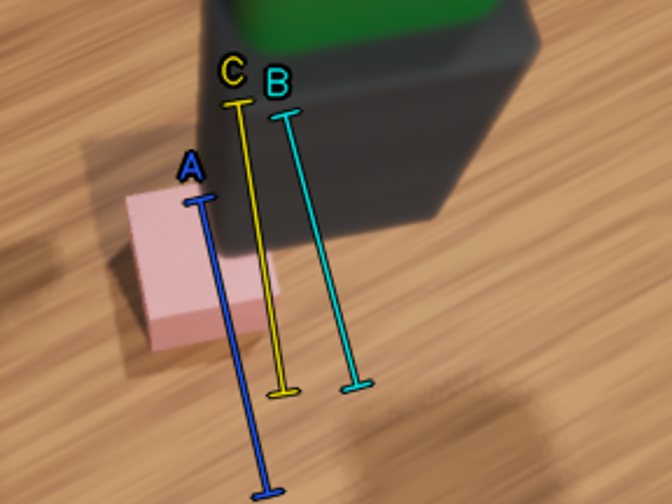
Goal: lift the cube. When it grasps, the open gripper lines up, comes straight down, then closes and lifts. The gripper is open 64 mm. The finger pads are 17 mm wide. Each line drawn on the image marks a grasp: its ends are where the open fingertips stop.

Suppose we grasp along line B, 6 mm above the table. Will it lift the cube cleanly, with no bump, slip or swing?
No.
